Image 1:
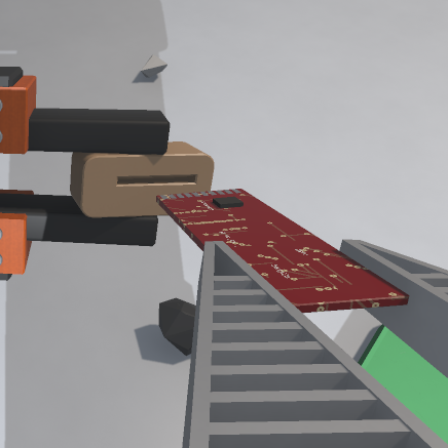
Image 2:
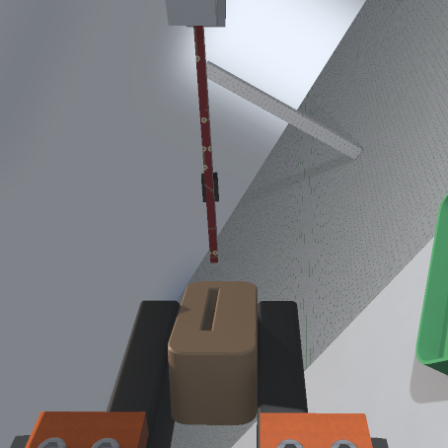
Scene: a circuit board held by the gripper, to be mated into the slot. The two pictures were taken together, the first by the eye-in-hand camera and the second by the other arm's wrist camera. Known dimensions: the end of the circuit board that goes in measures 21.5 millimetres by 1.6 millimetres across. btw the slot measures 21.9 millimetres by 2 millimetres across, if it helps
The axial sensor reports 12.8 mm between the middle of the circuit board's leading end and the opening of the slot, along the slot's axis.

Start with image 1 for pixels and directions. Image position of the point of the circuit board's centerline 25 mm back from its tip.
(235, 224)

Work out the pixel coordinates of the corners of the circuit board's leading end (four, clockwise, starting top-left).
(156, 195), (241, 188), (240, 194), (155, 201)

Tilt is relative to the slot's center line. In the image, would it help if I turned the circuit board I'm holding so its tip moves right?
No

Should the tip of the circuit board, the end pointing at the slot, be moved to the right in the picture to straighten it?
No

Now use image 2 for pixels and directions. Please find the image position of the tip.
(213, 243)

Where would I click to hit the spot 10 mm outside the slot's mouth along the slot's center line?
(209, 265)

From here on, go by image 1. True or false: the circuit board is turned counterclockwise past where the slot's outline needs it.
True

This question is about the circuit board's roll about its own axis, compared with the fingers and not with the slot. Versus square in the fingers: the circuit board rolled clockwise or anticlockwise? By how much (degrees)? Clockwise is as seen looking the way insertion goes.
anticlockwise, 5 degrees

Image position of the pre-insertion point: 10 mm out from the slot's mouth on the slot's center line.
(169, 190)

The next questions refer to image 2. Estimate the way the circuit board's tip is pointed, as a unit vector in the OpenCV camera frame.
[0.03, 0.92, 0.40]

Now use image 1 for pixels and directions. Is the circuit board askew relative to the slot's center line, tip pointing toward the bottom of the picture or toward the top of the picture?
down

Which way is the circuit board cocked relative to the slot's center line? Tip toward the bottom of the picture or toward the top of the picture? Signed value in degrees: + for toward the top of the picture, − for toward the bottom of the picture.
-2

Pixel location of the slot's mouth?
(156, 180)

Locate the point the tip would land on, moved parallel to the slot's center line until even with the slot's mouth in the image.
(180, 181)

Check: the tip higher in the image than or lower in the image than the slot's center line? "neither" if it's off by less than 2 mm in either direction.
neither

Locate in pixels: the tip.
(198, 194)

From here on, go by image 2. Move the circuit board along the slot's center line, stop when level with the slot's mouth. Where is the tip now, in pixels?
(215, 295)

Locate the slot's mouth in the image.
(210, 307)

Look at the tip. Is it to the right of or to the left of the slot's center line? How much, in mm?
right, 1.0 mm

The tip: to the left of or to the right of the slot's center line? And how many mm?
right, 1.0 mm

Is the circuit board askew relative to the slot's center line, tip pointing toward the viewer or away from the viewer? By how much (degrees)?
away, 4 degrees

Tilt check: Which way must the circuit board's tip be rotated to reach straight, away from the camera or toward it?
The tip must be rotated 4° toward the camera.

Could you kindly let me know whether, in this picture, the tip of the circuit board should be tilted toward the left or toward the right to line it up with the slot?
The tip should be tilted toward the left.

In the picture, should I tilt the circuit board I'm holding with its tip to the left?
Yes
